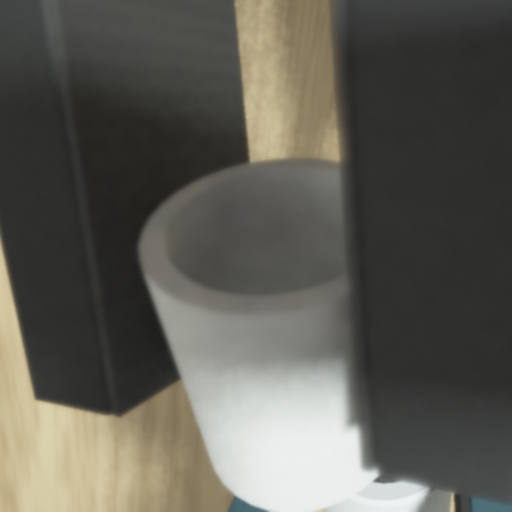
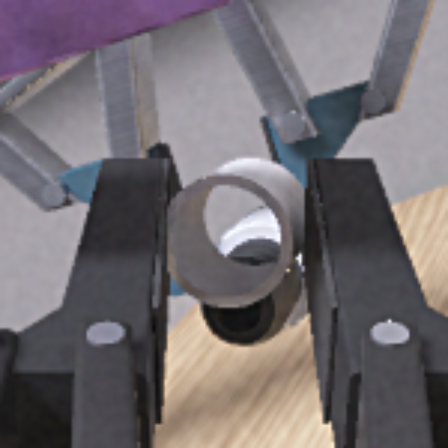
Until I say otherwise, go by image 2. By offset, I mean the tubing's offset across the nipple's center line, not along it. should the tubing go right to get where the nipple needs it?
no
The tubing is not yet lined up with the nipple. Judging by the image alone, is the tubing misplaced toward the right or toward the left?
Toward the right
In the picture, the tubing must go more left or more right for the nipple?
More left
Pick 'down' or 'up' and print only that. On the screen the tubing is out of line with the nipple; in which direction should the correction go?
down
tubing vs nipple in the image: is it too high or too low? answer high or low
high
